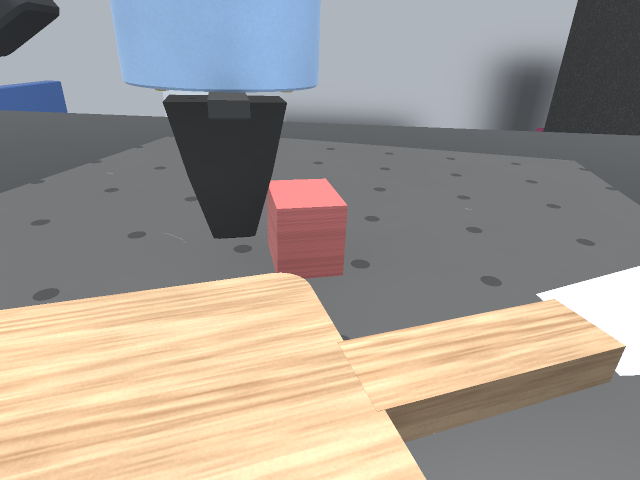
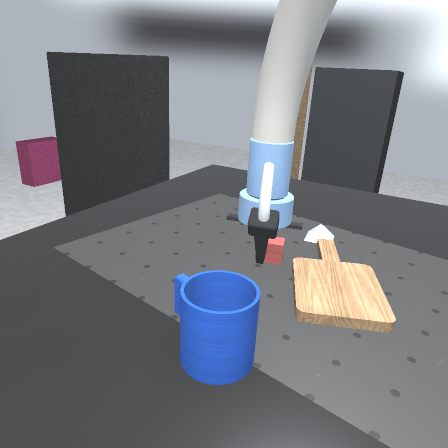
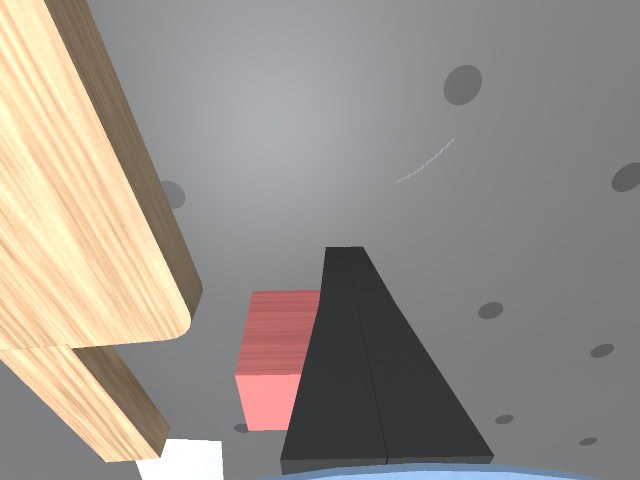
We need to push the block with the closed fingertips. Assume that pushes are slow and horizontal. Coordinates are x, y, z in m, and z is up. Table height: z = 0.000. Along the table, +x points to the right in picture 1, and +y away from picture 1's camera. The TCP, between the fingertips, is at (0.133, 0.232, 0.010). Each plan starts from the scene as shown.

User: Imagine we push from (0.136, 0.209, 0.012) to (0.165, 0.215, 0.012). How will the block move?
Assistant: It slides, and turns counterclockwise by about 40° (seen from above).

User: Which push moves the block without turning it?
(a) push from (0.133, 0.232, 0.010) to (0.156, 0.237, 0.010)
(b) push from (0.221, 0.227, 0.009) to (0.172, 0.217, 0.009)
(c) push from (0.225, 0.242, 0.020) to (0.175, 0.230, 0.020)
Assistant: (c)
